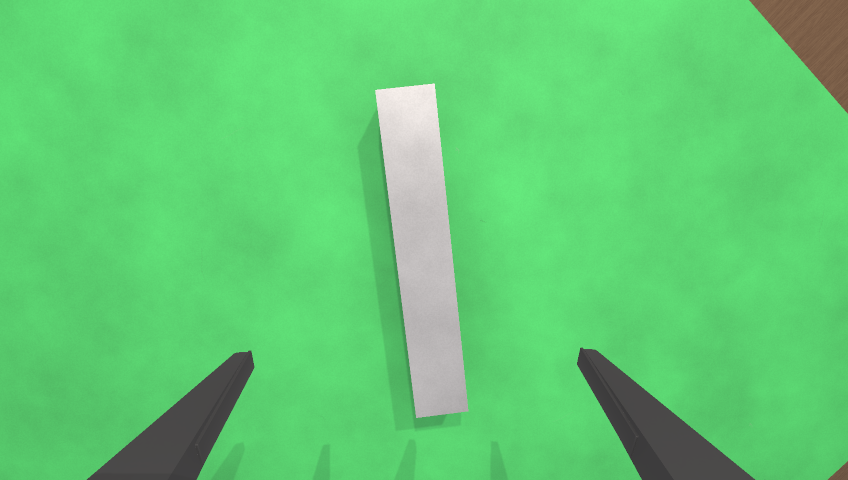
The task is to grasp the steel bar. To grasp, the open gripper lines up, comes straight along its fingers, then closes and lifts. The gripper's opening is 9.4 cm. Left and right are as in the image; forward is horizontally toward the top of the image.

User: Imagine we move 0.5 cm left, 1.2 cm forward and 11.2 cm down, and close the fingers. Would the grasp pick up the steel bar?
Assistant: Yes.

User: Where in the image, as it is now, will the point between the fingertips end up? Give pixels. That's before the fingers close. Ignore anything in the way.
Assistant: (405, 250)

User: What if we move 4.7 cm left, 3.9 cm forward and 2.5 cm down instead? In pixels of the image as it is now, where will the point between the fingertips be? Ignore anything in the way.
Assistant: (276, 214)

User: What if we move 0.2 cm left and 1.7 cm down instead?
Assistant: (410, 334)

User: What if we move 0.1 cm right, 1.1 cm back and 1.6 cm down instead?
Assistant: (420, 365)

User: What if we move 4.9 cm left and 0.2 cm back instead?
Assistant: (246, 365)

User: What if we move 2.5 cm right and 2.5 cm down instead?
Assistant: (487, 324)

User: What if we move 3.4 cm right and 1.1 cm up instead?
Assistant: (547, 373)

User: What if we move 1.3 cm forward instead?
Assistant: (418, 314)
